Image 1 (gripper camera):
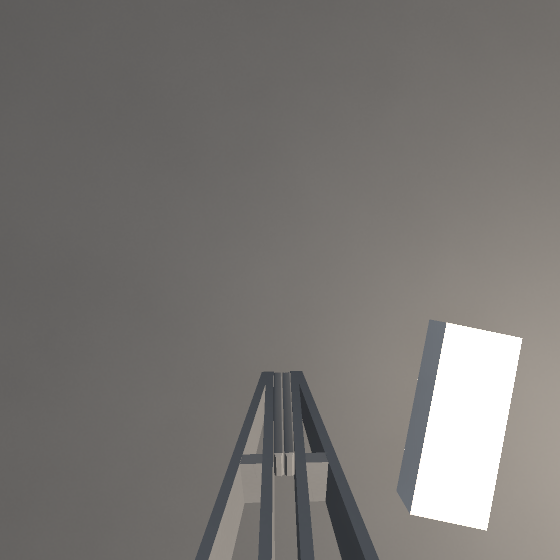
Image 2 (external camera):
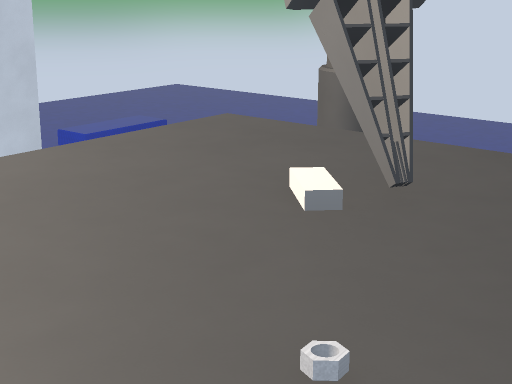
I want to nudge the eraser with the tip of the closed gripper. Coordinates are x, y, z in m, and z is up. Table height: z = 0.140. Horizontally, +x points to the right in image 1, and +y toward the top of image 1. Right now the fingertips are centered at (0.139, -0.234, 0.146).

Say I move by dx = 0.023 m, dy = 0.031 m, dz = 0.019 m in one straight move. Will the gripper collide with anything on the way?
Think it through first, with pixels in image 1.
Path of the gripper's tip: (282, 381) to (385, 261)
Height above the table: 0.006 m to 0.025 m
Nothing is in the way.
Answer: No.
